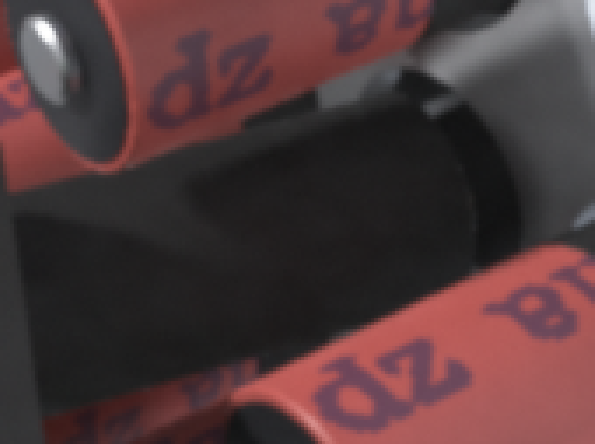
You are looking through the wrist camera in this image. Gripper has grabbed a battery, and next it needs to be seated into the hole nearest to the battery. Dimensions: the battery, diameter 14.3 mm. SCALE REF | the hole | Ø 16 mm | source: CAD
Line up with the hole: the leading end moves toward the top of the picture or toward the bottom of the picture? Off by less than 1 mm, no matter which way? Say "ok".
ok
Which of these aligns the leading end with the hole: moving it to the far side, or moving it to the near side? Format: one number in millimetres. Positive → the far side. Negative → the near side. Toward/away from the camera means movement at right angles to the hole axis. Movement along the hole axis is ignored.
-0.2
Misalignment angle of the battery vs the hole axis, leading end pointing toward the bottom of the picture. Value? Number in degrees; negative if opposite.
+9
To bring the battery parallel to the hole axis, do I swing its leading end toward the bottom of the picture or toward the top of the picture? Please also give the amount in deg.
9° up
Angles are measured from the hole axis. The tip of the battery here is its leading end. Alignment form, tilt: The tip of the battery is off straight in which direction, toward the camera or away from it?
The tip is off straight by 6° toward the camera.
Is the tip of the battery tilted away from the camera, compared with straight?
No
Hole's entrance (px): (432, 182)
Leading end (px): (418, 196)
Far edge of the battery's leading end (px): (374, 218)
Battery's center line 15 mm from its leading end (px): (205, 255)
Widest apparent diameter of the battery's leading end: 218 px
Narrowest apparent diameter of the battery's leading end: 103 px
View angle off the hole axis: 57°
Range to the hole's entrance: 10.9 cm
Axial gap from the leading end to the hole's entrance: 1.3 mm
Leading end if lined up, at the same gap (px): (416, 189)
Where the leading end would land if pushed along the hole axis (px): (434, 189)
